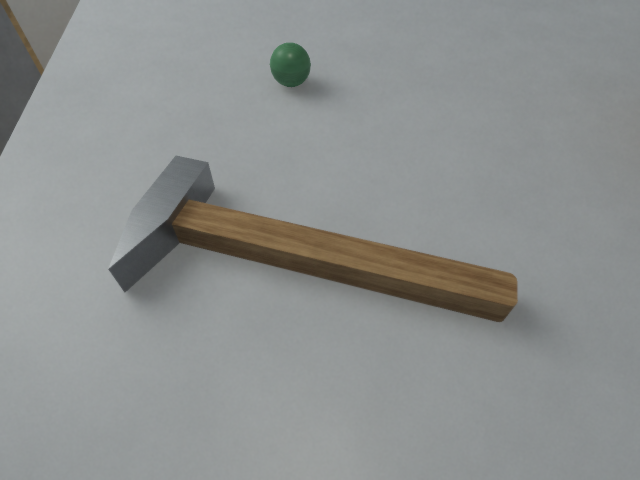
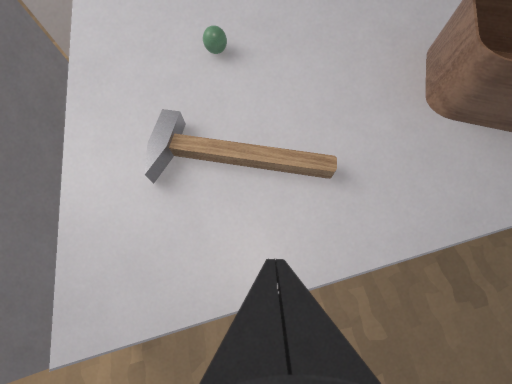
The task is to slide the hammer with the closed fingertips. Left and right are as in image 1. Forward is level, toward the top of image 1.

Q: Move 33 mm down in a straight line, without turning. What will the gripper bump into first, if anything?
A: Nothing
